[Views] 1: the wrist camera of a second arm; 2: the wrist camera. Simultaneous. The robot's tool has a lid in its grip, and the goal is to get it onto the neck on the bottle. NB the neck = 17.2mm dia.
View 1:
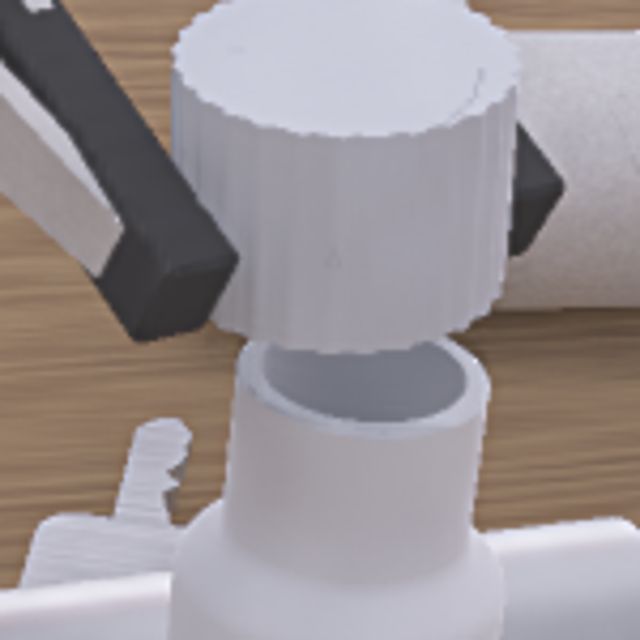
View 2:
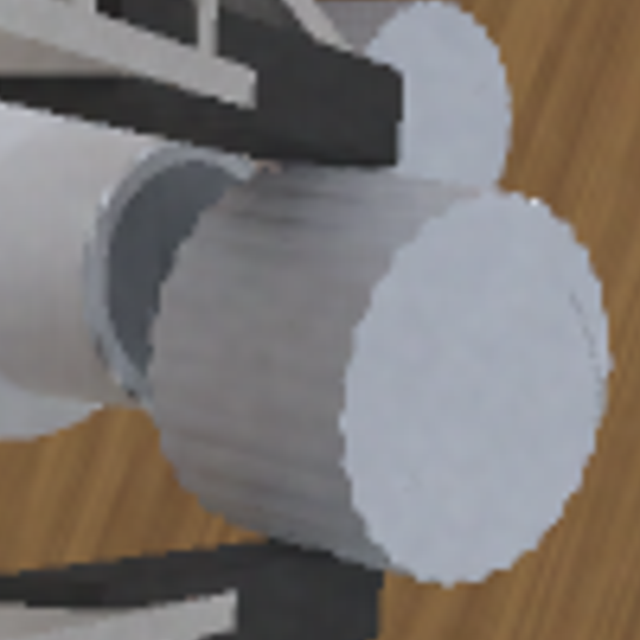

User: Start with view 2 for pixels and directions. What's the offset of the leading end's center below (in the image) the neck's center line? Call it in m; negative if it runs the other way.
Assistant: 0.0036
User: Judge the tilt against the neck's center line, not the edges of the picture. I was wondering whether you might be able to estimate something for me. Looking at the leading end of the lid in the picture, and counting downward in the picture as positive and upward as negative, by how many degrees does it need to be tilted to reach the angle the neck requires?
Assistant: +4.3°
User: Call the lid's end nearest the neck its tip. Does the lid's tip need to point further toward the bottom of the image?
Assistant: Yes
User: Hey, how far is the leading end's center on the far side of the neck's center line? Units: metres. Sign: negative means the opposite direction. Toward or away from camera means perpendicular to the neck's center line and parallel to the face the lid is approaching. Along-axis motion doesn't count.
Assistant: 0.0002
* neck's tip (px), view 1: (363,371)
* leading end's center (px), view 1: (335,268)
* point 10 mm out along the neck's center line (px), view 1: (379,240)
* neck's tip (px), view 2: (193,276)
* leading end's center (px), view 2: (290,347)
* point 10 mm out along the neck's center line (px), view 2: (307,287)
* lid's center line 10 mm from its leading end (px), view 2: (411,375)
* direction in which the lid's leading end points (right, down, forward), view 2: [-0.74, -0.21, 0.63]
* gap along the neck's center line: 0.0088 m
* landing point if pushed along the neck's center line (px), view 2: (189,336)
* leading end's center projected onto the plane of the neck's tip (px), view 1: (322,384)
